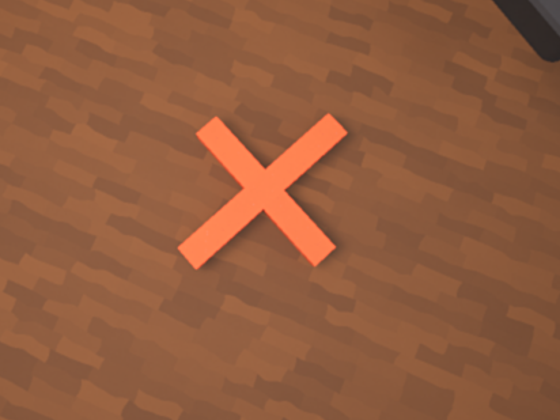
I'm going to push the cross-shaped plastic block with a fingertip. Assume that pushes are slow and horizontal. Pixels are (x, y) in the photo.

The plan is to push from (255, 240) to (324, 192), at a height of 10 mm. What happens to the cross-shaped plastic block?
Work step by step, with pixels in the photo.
In the photo, it goes mostly right.
The center of mass is at (263, 190).
The push's line passes below the center of mass.
Pushing right, below the center of mass, turns it counterclockwise.
Answer: It slides, and turns counterclockwise by about 30° (seen from above).
